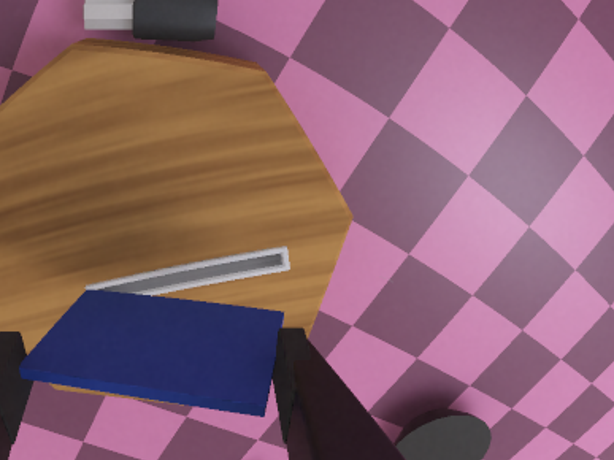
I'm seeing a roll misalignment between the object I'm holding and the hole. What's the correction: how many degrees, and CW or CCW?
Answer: 12° CCW
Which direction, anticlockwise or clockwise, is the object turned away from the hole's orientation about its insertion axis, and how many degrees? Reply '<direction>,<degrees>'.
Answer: clockwise,12
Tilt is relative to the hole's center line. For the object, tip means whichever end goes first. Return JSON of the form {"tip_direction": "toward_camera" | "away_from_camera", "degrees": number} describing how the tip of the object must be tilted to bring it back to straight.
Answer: {"tip_direction": "toward_camera", "degrees": 5}
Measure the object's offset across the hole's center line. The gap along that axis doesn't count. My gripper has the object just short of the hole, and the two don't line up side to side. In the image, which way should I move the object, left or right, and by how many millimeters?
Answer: Right, 1.3 mm
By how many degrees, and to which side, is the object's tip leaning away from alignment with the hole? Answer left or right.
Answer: 14 degrees, right
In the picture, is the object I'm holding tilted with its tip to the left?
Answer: No
